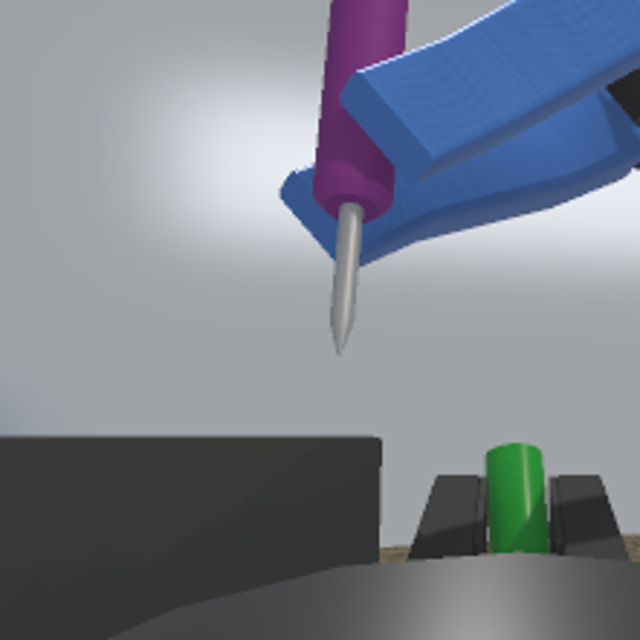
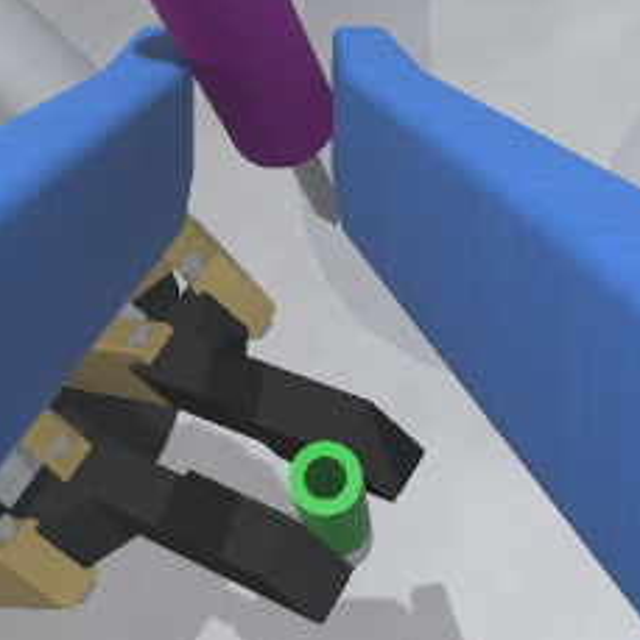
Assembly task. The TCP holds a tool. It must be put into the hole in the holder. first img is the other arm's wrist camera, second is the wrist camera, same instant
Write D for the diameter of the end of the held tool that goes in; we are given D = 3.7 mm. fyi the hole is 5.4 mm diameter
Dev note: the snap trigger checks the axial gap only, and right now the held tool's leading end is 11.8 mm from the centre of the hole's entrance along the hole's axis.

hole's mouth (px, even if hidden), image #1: (513, 456)
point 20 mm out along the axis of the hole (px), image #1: (506, 347)
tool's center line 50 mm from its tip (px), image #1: (363, 72)
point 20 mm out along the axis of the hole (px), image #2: (310, 420)
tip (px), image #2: (336, 223)
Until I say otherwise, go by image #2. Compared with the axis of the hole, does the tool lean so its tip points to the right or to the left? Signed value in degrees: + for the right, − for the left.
9
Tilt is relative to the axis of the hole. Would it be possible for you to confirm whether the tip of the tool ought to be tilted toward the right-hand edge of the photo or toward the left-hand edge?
It ought to be tilted toward the left-hand edge.
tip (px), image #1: (338, 354)
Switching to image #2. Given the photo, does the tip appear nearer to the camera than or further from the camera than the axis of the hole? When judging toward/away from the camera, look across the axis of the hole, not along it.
further
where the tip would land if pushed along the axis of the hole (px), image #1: (339, 424)
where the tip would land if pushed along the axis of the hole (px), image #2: (342, 264)
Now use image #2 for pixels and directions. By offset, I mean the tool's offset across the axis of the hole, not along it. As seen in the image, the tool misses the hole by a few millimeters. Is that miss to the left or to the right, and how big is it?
To the right, 7 mm
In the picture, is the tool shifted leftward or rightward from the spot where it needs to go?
It's shifted rightward.
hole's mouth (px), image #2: (325, 477)
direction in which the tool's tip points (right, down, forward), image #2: [0.27, 0.56, 0.78]
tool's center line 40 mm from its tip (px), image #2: (252, 57)
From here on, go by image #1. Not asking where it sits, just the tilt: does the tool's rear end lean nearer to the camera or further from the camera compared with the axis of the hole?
nearer
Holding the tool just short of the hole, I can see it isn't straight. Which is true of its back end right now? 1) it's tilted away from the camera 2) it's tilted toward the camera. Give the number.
2
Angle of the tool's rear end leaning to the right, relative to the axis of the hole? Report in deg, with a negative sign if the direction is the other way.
5
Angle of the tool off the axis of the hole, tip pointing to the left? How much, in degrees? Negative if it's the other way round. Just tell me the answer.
5
